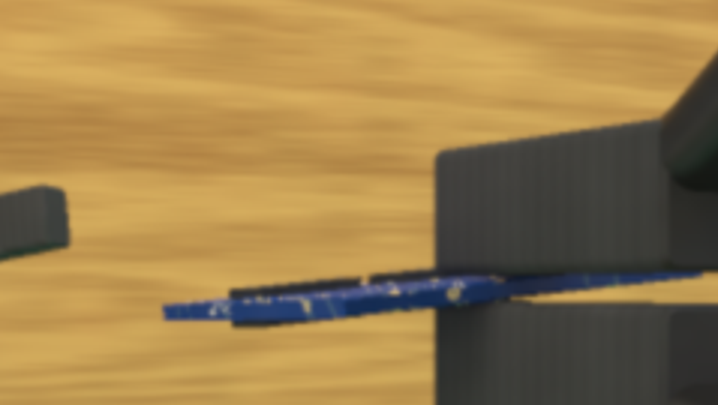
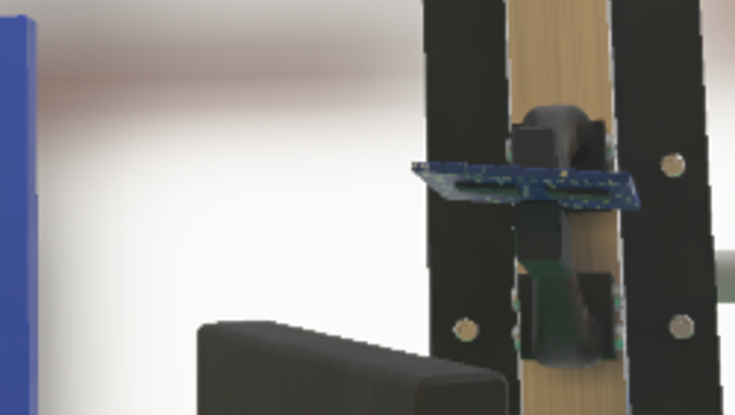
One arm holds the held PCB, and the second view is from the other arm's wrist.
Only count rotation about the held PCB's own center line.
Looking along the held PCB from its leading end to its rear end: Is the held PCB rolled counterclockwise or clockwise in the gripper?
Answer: Clockwise
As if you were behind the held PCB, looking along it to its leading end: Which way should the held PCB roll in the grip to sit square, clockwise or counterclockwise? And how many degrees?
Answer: 5.6° clockwise
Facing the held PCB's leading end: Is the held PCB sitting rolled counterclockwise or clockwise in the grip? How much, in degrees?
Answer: 5.6° clockwise
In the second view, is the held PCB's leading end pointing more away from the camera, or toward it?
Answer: Toward
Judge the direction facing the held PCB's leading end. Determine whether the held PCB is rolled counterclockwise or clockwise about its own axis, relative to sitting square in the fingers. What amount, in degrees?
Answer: 5.6° clockwise
